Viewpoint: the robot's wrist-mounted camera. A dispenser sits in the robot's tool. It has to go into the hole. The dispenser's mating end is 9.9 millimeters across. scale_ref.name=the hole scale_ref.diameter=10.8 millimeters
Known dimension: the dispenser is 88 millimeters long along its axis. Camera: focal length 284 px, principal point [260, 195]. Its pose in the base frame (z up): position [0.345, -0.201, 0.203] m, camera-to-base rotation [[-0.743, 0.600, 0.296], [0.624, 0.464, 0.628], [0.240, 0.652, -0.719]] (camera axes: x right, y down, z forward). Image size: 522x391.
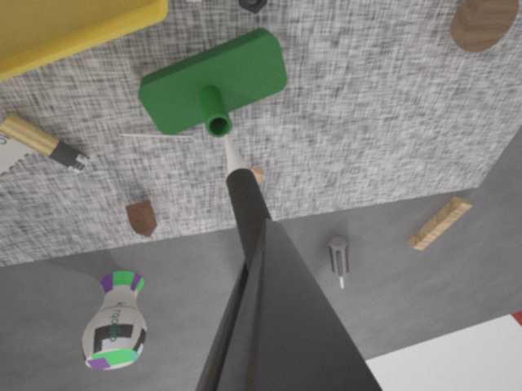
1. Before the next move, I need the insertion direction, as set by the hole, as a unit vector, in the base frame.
[0.00, 0.00, -1.00]
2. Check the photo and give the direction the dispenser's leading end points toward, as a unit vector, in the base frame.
[0.03, 0.03, -1.00]
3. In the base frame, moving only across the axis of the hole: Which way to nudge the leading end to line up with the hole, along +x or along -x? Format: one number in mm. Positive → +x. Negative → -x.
1.2
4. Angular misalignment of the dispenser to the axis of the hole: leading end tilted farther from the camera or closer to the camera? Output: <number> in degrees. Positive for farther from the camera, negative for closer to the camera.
2
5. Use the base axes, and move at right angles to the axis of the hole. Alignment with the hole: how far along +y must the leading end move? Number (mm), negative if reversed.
-2.7
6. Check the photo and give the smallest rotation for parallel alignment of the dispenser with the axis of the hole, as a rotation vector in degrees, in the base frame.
[-2, 2, 0]
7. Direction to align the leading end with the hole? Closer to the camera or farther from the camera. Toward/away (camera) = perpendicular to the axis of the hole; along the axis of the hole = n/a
Closer
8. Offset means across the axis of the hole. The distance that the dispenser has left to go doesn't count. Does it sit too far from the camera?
Yes.
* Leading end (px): [226, 136]
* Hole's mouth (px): [219, 126]
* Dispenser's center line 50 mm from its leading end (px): [245, 194]
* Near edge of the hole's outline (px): [216, 117]
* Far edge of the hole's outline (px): [221, 134]
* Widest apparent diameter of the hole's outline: 20 px
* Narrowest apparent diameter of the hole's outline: 18 px
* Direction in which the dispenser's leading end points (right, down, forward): [-0.24, -0.62, 0.75]
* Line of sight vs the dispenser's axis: 28°
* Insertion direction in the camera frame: [-0.24, -0.65, 0.72]
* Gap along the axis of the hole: 9.0 mm
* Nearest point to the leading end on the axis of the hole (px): [221, 134]
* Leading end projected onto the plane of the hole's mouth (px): [224, 128]
